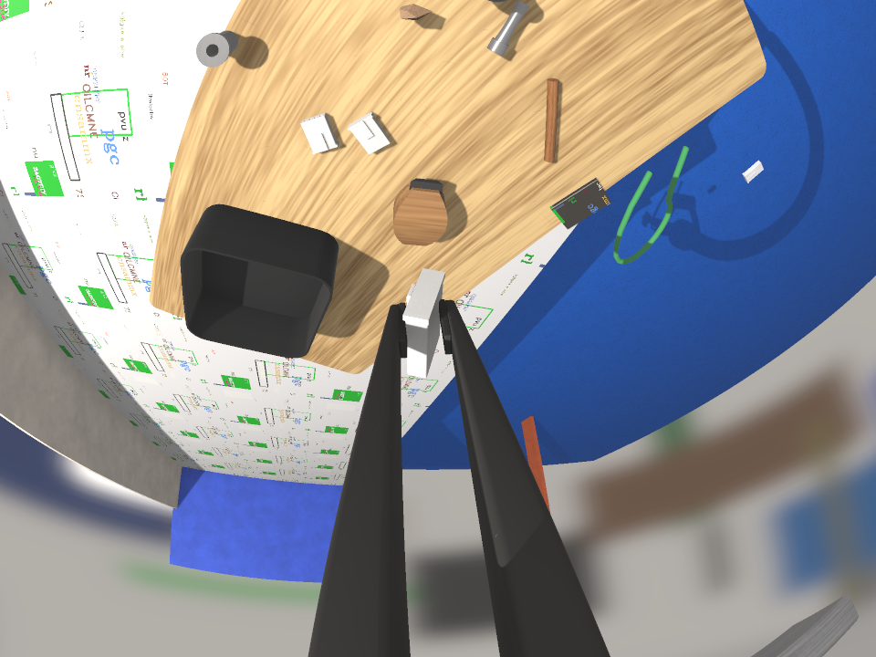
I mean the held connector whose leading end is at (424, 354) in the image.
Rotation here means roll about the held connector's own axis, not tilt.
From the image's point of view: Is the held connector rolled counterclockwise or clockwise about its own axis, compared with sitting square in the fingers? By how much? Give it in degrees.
Clockwise, 18°
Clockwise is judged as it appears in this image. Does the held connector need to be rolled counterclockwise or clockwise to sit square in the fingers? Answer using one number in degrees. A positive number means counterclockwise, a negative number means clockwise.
18
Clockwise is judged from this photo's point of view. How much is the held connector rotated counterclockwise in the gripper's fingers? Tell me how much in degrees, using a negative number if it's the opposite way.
-18
